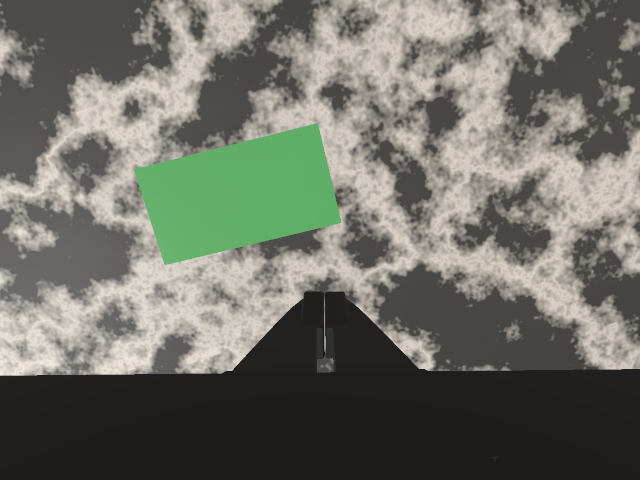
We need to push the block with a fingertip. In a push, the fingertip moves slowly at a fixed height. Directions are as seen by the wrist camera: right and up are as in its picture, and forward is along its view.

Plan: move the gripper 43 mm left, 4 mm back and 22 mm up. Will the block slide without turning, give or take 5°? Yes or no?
No
